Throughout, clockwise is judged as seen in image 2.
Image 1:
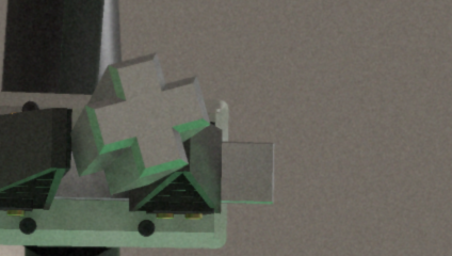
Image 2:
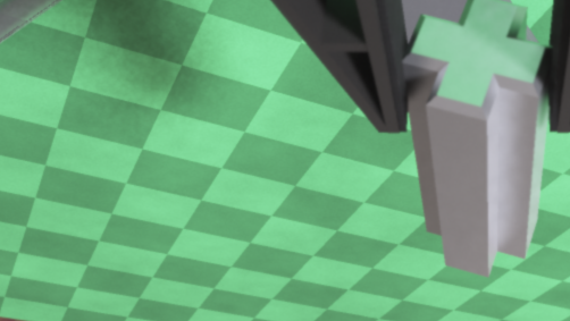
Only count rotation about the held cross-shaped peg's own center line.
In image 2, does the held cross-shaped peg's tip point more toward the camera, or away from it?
away

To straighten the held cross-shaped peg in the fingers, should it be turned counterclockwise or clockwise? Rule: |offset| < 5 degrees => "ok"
counterclockwise
